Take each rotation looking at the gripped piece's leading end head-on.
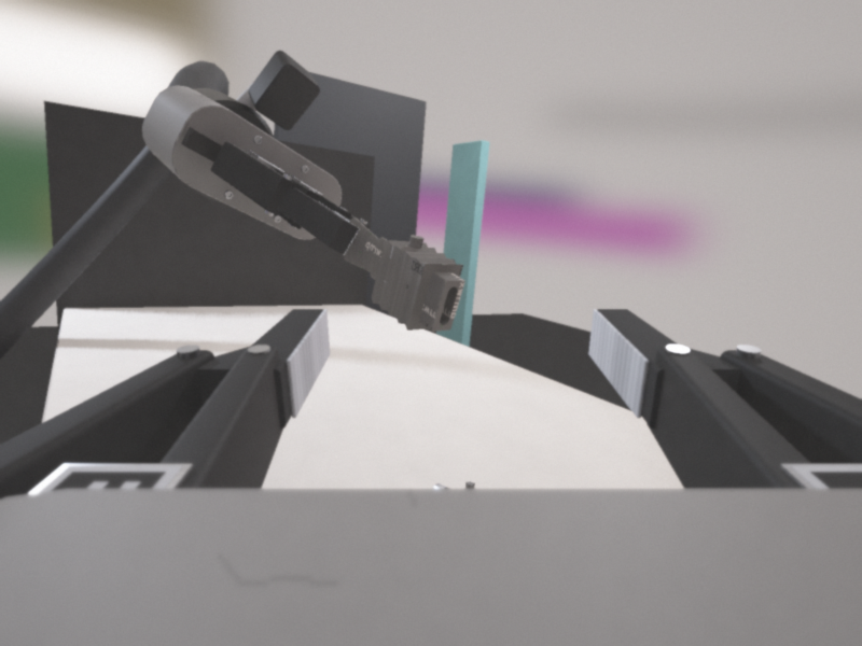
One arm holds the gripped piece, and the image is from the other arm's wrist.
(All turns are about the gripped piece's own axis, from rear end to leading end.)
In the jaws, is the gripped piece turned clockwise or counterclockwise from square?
counterclockwise
